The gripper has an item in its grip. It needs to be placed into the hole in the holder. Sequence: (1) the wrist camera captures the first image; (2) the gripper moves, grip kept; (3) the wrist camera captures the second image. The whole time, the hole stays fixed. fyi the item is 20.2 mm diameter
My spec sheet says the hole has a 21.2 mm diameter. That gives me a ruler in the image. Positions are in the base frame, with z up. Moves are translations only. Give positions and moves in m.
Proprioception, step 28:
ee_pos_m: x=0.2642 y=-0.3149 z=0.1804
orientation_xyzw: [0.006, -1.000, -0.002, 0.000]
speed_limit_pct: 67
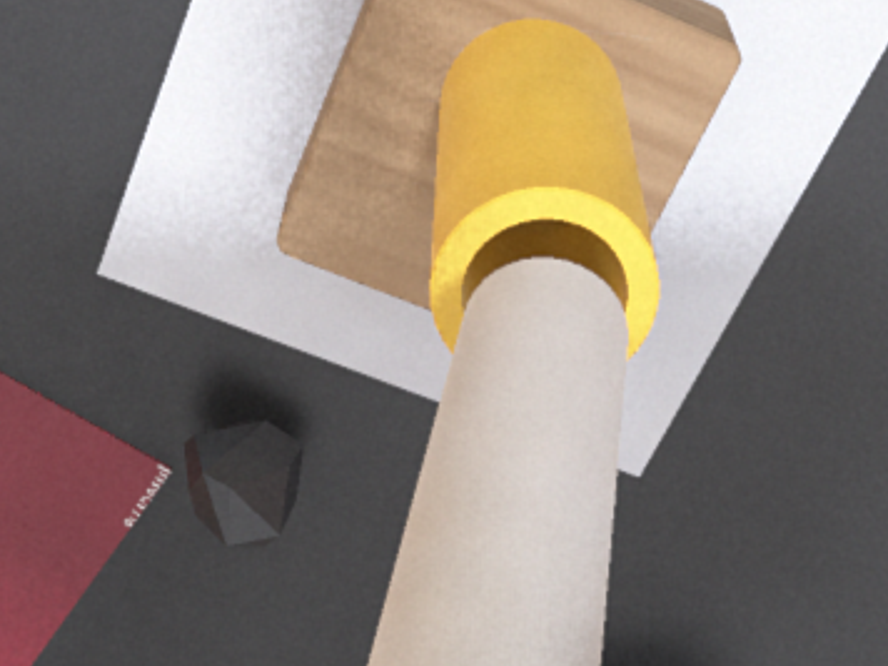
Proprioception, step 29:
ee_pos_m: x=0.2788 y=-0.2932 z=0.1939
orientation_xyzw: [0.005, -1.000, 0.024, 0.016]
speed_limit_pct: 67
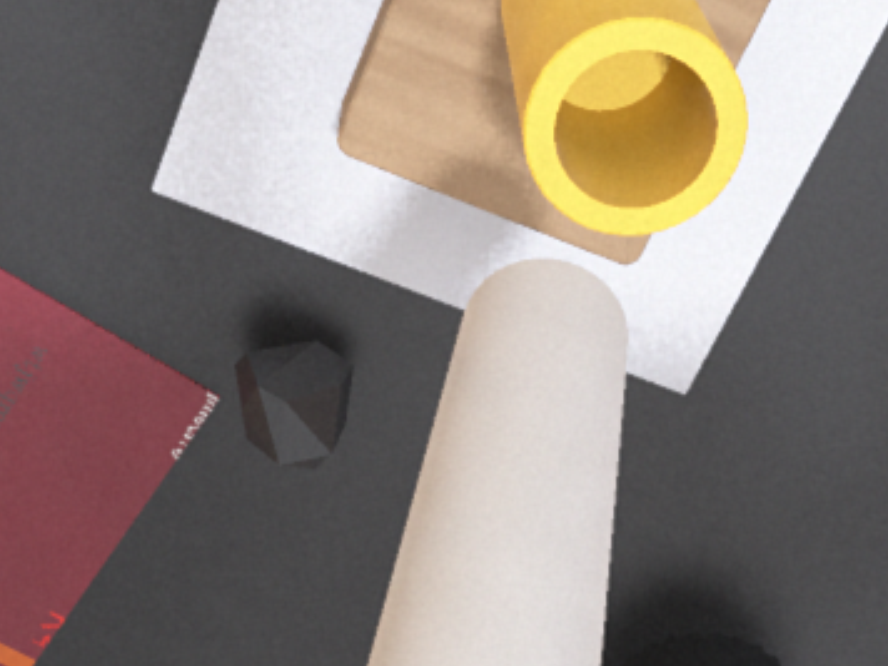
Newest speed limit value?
67%

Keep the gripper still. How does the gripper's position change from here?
x=0.0000 y=0.0000 z=0.0000

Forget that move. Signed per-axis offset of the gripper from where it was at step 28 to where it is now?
x=0.0146 y=0.0217 z=0.0135
